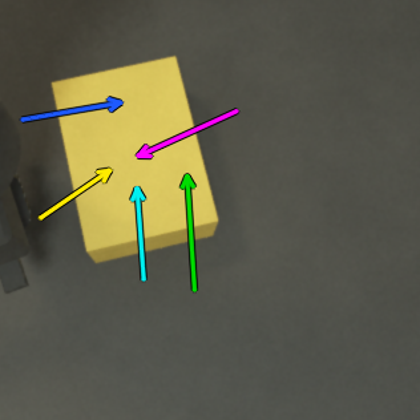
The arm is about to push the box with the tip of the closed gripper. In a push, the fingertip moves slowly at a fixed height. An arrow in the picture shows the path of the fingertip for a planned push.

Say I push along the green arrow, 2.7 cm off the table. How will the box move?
It slides, and turns counterclockwise by about 25° (seen from above).
